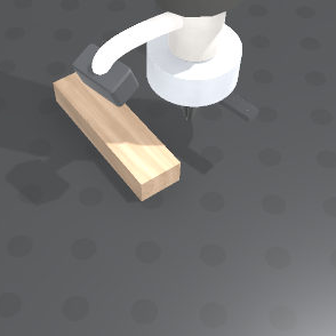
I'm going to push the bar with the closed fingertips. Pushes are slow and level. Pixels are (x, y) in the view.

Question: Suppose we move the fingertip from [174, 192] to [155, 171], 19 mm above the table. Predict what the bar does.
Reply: It slides along with almost no turn.
